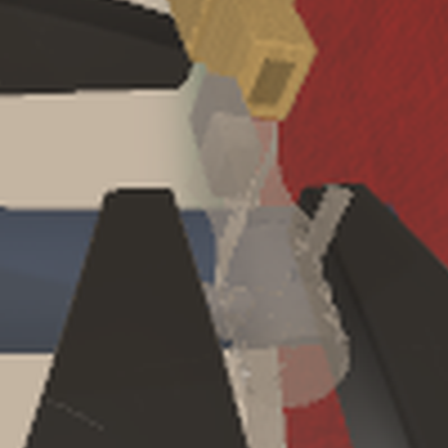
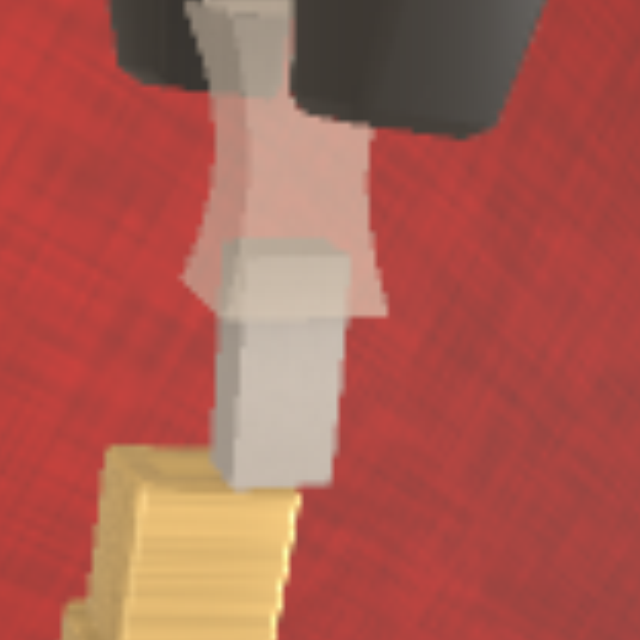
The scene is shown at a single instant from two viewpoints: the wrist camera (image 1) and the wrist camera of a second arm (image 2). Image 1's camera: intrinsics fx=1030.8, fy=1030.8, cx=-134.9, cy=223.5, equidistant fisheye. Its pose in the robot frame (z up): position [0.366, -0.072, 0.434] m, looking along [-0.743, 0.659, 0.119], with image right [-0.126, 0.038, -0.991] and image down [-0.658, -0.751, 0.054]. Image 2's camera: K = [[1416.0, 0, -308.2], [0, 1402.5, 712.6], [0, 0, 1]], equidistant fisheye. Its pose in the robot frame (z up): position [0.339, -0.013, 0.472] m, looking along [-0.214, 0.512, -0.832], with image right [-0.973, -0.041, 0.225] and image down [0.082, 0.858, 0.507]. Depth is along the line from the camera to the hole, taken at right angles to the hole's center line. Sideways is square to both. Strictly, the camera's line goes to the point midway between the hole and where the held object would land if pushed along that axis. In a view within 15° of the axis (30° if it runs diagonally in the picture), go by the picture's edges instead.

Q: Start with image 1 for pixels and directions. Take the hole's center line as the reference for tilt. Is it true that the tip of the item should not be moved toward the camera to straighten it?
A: No

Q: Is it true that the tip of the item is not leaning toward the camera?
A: Yes

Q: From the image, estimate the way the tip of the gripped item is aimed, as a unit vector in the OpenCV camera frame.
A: [0.08, -0.64, 0.76]

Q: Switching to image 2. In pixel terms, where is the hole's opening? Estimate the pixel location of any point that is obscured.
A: [202, 466]

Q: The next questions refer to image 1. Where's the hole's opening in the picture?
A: [270, 83]

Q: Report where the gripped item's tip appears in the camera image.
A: [211, 97]

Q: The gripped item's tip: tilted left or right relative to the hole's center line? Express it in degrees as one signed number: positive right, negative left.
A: 1

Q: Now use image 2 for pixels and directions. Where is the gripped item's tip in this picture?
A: [269, 474]

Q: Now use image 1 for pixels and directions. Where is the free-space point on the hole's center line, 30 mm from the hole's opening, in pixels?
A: [355, 283]

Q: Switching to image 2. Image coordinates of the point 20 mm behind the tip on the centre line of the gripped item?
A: [290, 144]

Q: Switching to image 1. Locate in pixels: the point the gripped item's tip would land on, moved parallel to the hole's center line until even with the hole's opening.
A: [206, 85]

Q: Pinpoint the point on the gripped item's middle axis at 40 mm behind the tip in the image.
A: [295, 363]

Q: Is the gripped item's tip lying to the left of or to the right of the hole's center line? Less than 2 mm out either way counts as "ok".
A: left

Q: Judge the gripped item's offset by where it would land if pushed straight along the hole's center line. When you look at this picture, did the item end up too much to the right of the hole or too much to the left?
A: left

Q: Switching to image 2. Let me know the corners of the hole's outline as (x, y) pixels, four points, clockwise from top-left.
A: [144, 454], [238, 458], [260, 478], [163, 474]

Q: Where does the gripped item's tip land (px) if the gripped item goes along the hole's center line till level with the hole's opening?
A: [264, 508]

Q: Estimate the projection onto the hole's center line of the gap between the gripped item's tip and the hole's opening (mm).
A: 2.2 mm

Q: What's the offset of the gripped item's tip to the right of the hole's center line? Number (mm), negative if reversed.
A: 4.3

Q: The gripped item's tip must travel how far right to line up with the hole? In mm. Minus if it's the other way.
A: -4.3

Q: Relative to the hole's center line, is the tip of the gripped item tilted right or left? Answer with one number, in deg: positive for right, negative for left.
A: 3

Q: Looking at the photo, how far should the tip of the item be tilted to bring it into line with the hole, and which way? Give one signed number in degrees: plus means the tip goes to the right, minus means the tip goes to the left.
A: -3°

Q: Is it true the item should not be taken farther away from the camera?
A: No

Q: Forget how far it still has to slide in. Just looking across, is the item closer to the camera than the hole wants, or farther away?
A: closer
